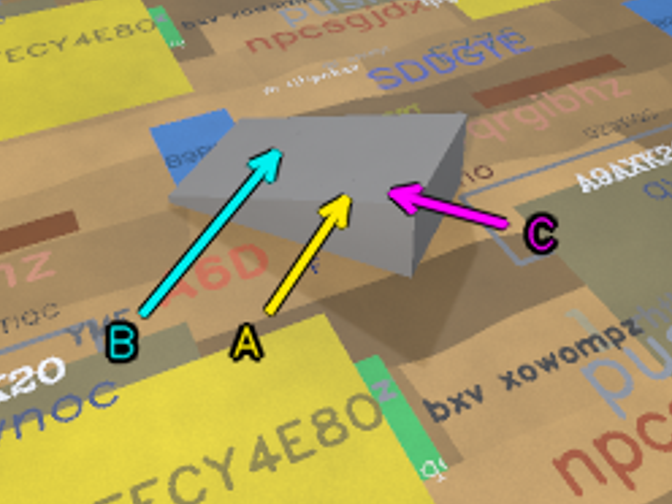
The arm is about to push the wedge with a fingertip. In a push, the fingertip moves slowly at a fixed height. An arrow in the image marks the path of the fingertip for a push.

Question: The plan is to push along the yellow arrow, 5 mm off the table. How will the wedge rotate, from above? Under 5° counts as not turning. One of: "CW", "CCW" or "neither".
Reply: neither
